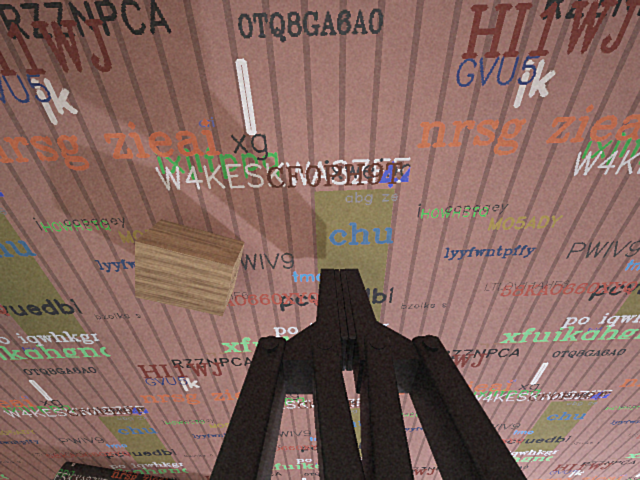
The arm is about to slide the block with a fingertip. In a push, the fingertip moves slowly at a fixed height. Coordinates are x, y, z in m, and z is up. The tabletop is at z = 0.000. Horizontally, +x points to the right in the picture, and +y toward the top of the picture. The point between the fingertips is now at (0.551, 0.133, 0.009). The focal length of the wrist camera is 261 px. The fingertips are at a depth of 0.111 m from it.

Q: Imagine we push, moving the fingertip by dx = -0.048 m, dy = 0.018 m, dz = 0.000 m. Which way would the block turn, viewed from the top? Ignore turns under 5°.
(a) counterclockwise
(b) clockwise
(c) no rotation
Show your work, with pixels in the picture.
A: The push goes from (338, 284) to (216, 248).
In the picture, it goes mostly left.
The center of mass is at (192, 268).
The push's line passes above the center of mass.
Pushing left, above the center of mass, turns it counterclockwise.
Answer: a
